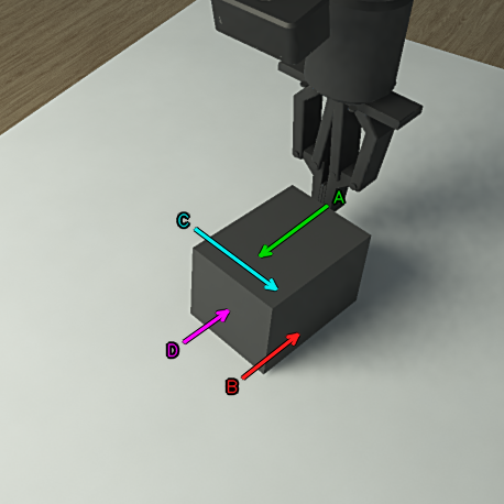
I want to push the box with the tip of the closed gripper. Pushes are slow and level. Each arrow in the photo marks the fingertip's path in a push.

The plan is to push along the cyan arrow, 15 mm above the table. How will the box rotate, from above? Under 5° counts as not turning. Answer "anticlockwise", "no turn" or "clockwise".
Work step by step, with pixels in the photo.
The push goes from (196, 229) to (275, 288).
In the photo, it goes mostly right.
The center of mass is at (278, 275). Projected to the push's height, it's at (276, 289).
The push's line passes through the center of mass.
Pushing right, through the center of mass, slides it with almost no turn.
Answer: no turn
